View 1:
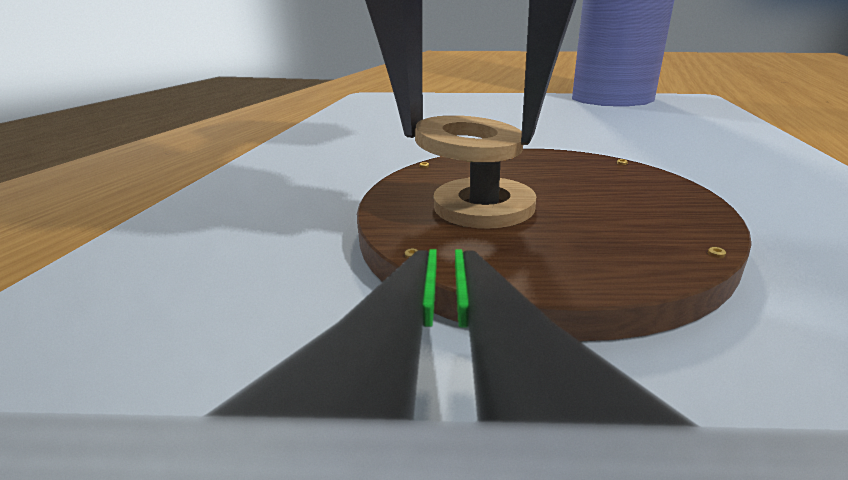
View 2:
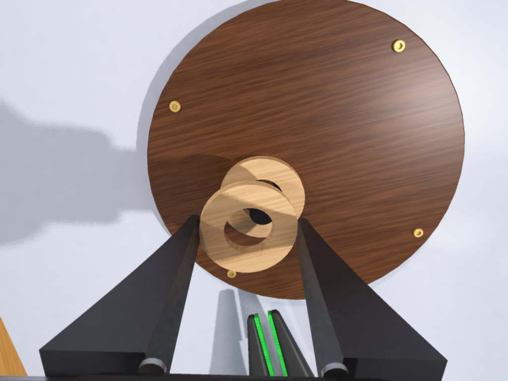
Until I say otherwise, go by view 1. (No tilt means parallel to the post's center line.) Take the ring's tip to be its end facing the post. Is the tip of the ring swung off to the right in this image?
No.
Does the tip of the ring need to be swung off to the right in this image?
Yes.
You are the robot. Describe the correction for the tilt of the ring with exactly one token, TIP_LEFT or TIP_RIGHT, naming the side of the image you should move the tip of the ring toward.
TIP_RIGHT
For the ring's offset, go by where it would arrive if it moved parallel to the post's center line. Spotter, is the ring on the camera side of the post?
Yes
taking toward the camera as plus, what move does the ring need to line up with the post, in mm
-0.9 mm
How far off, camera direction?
0.9 mm too close to the camera.
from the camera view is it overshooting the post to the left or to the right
to the left
